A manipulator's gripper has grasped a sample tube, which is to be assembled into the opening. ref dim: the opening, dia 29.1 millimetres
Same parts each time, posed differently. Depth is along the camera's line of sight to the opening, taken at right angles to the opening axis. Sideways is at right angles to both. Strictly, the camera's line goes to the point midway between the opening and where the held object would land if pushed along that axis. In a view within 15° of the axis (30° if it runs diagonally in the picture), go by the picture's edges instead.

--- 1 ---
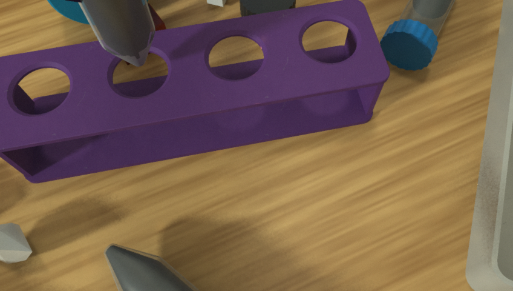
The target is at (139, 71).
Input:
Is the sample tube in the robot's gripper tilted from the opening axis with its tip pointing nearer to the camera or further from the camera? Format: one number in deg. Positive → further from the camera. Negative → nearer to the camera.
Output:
3
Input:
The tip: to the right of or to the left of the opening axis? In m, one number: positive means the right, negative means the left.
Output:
0.0020
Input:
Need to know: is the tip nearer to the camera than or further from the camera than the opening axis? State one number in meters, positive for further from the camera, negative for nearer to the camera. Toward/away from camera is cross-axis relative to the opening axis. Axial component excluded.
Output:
-0.0012
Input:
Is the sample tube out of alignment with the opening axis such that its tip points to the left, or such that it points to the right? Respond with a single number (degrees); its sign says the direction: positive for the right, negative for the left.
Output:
0
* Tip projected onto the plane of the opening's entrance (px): (143, 71)
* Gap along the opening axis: 0.0089 m

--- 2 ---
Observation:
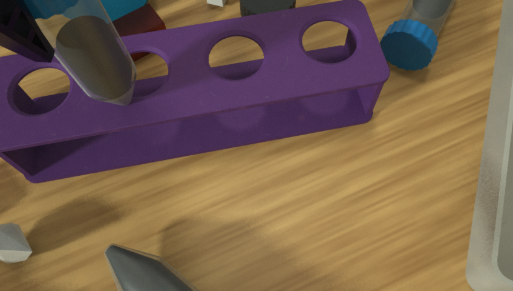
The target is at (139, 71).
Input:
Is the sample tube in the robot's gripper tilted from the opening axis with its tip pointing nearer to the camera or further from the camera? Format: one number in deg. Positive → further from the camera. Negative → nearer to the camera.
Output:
2
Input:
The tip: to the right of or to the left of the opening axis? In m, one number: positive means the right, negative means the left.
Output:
-0.0126
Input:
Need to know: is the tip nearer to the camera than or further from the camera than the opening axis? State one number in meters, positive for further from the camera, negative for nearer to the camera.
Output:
-0.0132
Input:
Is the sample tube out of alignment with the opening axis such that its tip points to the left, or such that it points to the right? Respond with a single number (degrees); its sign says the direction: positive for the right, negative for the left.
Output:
3
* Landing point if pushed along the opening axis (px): (125, 100)
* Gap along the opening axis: 0.0008 m

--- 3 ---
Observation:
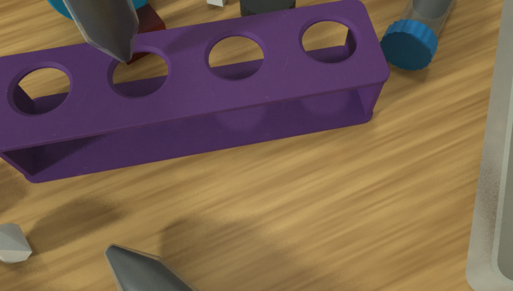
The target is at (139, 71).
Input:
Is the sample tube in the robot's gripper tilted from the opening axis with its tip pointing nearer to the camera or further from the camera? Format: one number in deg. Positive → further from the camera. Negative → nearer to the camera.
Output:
0
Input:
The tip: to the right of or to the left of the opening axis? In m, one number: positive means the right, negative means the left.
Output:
-0.0033
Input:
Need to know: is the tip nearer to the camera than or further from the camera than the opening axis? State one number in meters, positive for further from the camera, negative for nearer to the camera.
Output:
0.0025
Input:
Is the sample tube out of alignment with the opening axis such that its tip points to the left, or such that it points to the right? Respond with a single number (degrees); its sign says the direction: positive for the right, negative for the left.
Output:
0
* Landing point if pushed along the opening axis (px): (131, 70)
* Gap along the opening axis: 0.0109 m

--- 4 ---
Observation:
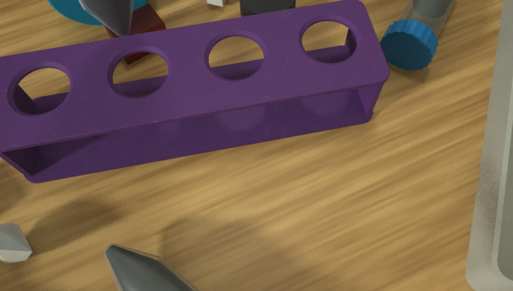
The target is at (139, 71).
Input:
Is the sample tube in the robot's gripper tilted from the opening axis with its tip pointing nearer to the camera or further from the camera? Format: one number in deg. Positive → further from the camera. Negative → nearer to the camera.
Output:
-6
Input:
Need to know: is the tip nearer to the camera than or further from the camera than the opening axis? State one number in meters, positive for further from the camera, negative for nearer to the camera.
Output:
0.0166
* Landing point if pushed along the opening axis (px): (130, 47)
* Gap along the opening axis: 0.0122 m

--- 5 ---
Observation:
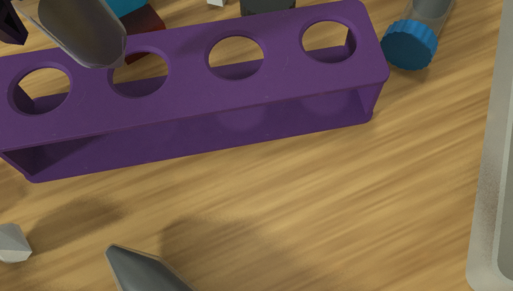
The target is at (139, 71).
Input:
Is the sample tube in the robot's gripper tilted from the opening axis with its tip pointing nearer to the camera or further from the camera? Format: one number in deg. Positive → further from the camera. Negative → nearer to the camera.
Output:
11
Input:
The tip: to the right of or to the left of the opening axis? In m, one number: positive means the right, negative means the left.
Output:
-0.0075
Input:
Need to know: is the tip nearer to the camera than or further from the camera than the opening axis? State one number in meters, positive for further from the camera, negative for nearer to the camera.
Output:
-0.0020
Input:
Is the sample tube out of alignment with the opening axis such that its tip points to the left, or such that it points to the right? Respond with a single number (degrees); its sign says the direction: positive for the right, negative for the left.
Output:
8
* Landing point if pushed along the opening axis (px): (126, 80)
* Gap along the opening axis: 0.0154 m
